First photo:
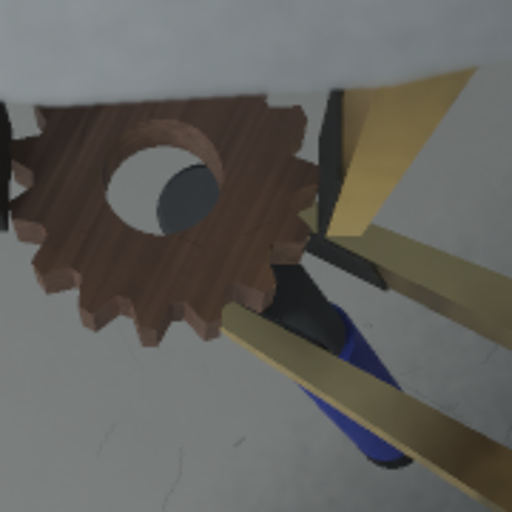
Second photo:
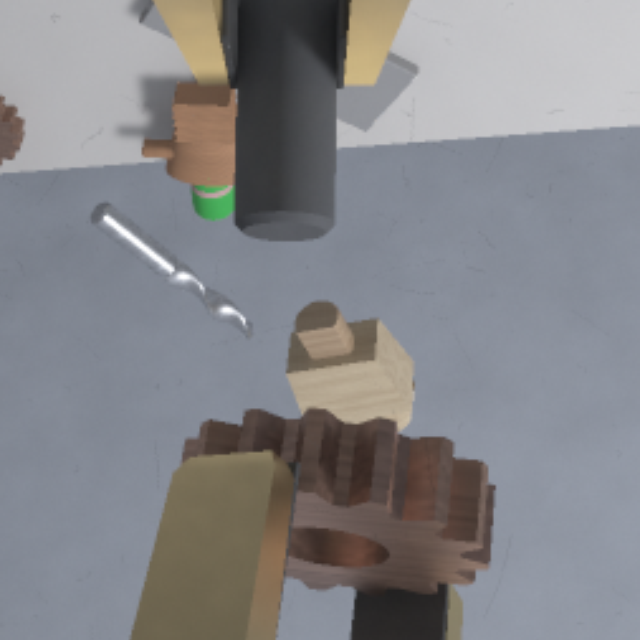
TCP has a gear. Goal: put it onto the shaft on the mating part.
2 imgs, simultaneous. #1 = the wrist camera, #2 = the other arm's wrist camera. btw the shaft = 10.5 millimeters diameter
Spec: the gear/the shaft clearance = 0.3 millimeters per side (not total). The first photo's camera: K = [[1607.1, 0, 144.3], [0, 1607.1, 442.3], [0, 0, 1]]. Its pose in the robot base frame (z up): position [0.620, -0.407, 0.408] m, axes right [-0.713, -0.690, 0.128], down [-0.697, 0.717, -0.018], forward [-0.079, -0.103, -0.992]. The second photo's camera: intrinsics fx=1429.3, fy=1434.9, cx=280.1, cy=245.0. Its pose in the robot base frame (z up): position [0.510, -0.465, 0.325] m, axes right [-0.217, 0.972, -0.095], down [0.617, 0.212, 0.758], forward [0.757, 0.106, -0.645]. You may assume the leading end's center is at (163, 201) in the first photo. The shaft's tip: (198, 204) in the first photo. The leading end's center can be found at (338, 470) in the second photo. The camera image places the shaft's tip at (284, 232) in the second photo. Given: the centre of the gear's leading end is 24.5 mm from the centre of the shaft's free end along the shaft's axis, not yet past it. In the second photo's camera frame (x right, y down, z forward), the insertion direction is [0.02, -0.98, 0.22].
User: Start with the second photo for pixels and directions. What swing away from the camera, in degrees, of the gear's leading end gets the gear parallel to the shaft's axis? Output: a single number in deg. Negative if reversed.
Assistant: -16

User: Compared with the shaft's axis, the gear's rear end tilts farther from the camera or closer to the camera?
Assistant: Closer

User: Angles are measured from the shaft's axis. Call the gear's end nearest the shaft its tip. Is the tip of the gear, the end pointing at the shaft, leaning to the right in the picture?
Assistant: Yes

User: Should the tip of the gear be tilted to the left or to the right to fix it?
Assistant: The tip should be tilted to the left.

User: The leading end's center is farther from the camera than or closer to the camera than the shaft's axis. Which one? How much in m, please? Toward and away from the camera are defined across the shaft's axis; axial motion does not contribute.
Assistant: 0.0081 m closer

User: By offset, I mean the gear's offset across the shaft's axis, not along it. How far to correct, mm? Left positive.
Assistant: 5.5 mm
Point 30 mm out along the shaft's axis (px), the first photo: (108, 97)
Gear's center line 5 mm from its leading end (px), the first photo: (162, 184)
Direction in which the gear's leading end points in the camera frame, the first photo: [0.02, 0.16, 0.99]
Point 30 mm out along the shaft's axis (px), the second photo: (279, 531)
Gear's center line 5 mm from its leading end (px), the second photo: (331, 521)
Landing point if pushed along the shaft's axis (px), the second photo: (339, 214)
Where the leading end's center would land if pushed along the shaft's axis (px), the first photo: (231, 276)

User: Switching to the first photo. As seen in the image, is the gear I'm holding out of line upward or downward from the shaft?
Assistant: downward
